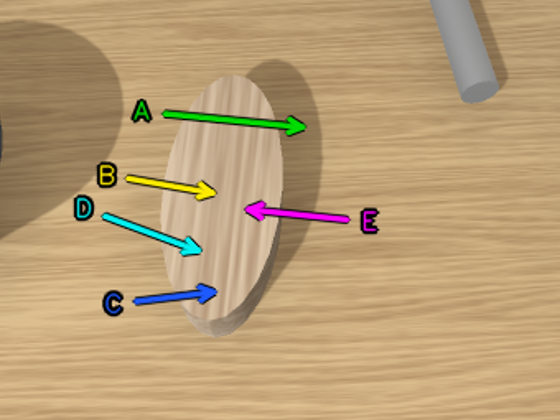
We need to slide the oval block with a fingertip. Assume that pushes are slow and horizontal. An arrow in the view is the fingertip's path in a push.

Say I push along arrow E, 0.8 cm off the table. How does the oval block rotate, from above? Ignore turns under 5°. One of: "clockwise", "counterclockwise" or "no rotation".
no rotation
